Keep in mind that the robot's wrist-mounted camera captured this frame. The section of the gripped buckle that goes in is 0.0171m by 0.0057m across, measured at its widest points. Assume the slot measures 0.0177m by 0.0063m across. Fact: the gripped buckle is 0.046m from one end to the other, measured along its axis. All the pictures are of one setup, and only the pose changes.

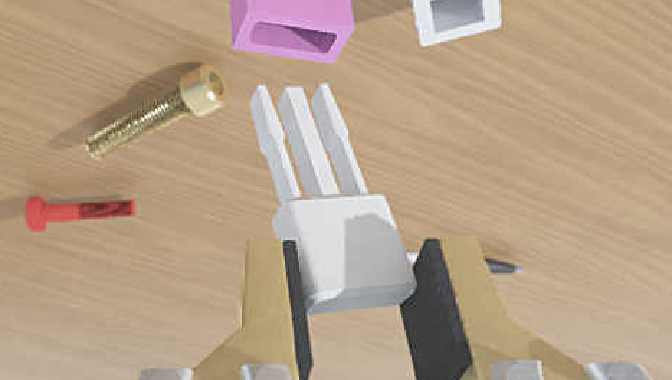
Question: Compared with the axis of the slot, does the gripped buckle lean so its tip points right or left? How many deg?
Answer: 10° left
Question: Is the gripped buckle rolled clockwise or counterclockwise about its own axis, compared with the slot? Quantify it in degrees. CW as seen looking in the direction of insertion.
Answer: 0°
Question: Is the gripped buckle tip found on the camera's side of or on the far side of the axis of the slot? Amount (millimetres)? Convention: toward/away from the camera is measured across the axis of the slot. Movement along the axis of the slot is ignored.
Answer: 4.9 mm to the far side
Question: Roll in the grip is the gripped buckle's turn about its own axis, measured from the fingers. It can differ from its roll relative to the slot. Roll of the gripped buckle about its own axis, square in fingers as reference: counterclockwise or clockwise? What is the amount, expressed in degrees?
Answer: 12° clockwise
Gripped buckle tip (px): (288, 94)
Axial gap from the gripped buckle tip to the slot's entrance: 10.6 mm

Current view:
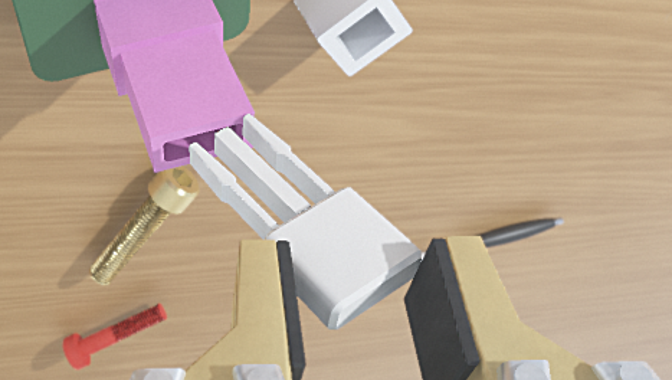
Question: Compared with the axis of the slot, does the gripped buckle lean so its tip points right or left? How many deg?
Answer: 18° left
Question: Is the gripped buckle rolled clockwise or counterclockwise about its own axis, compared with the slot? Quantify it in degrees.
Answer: 2° clockwise
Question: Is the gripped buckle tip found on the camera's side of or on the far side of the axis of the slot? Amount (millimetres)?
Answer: 2.3 mm to the camera's side
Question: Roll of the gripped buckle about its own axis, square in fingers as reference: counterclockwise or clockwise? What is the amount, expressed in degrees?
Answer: 2° counterclockwise
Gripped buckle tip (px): (219, 138)
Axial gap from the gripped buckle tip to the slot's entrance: 2.7 mm

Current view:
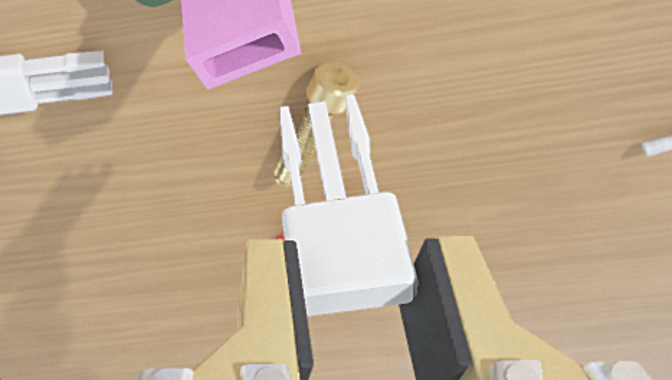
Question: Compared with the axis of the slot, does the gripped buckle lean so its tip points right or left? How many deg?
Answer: 0°
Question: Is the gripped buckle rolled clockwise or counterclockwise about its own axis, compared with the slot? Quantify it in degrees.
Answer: 15° clockwise
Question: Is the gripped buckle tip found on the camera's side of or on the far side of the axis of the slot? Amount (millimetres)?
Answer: 6.5 mm to the far side
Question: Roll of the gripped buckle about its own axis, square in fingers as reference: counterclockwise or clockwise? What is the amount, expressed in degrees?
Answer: 13° counterclockwise
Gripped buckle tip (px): (317, 110)
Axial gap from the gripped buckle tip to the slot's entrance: 13.6 mm
